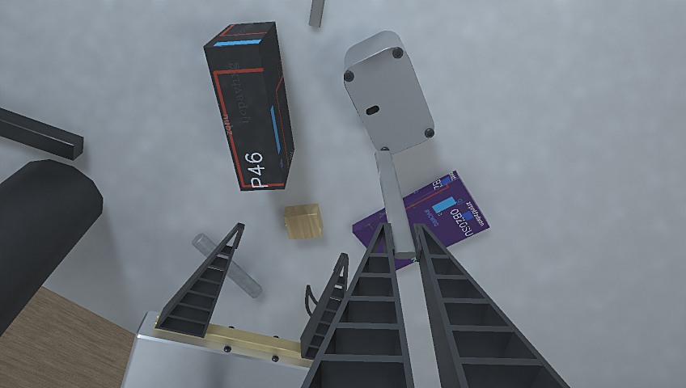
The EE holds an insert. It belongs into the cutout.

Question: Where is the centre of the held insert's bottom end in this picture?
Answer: [382, 153]
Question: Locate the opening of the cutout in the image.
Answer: [372, 110]
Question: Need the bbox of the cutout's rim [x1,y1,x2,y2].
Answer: [365, 105, 379, 115]
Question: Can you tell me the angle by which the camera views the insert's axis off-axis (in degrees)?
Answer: 35
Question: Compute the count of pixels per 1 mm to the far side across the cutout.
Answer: 1.4
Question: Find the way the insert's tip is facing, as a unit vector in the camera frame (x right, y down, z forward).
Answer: [-0.05, -0.65, 0.76]
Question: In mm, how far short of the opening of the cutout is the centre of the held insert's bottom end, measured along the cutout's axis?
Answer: 76.9 mm
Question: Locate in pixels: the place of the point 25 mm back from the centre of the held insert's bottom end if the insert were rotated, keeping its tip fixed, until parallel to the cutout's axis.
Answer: [386, 180]
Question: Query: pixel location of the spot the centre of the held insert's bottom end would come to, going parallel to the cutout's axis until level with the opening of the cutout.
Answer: [374, 98]
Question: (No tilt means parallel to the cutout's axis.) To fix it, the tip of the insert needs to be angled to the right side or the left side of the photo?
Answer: It needs to be angled to the right side.
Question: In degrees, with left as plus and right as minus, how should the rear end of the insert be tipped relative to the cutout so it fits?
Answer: +2°
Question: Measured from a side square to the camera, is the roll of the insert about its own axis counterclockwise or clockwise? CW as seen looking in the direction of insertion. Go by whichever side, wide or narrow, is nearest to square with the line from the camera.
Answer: Clockwise
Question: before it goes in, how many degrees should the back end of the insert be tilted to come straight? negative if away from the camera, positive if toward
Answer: +6°
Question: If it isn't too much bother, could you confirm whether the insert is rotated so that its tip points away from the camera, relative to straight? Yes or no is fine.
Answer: No
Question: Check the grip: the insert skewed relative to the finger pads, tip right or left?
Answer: Left
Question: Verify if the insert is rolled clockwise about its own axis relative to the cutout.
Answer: Yes
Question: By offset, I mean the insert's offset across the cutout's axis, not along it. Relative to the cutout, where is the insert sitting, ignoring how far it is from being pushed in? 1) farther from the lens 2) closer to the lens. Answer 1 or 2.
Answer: 2
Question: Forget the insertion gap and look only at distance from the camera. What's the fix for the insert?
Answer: Move it away from the camera.
